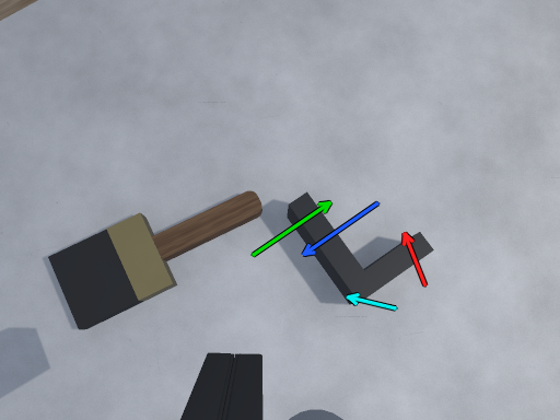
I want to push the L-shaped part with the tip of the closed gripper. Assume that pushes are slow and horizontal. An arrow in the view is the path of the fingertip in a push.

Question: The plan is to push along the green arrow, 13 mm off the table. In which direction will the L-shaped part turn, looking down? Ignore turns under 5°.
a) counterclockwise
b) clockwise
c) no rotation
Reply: b
